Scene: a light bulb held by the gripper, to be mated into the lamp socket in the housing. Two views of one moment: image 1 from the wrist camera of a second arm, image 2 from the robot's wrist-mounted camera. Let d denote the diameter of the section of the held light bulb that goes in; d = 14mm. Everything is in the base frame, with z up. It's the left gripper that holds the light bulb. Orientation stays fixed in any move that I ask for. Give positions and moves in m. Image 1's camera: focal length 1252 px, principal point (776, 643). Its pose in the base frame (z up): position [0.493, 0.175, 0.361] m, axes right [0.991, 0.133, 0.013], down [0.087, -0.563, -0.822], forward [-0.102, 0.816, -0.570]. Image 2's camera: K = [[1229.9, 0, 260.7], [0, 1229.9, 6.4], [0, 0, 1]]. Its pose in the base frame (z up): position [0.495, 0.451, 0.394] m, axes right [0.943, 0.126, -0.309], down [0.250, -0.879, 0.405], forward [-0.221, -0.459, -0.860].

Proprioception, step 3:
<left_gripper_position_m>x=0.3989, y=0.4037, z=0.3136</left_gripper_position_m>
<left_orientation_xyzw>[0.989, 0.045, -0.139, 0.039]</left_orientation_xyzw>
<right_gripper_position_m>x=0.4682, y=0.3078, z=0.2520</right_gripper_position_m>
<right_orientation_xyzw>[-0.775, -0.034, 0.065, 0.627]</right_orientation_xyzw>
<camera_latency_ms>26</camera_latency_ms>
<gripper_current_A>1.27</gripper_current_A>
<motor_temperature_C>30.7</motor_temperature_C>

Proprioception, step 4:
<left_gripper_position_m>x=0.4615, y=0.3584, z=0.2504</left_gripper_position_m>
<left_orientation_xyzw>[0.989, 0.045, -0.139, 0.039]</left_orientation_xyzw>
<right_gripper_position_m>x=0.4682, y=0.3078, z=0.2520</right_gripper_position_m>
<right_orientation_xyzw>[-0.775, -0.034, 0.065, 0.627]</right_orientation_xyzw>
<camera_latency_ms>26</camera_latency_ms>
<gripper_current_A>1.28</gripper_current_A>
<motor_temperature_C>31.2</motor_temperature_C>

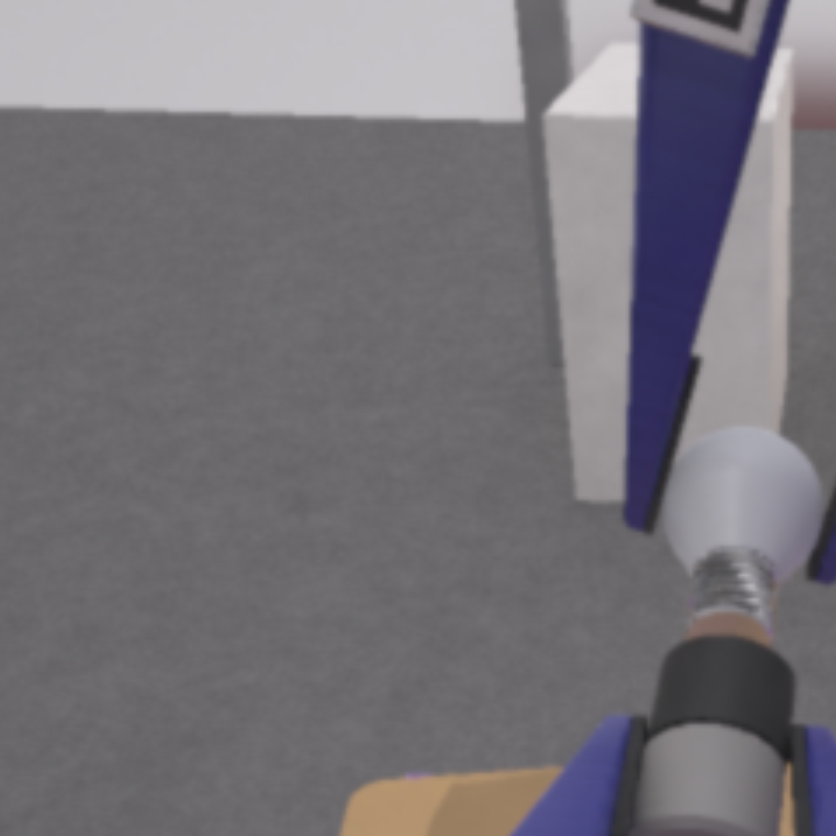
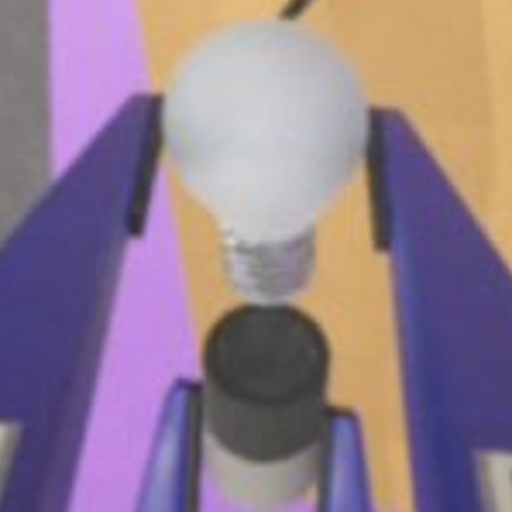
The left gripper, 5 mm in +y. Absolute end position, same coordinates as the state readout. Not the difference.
x=0.4615, y=0.3634, z=0.2504
